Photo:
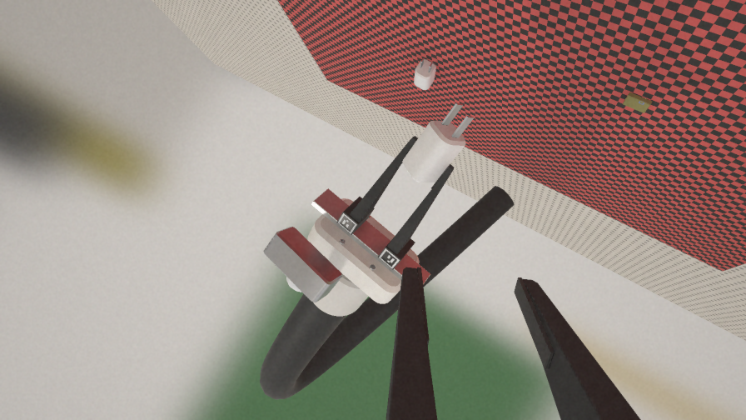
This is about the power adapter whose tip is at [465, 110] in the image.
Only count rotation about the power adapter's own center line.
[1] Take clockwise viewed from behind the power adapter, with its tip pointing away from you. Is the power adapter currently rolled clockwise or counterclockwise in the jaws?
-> Counterclockwise

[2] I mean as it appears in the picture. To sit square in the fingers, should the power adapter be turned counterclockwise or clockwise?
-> Counterclockwise

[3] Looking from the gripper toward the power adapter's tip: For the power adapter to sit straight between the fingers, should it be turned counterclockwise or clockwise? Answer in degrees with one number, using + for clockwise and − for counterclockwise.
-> 28.3

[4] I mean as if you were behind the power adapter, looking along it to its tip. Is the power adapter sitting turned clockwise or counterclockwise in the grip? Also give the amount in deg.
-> Counterclockwise, 28.3°
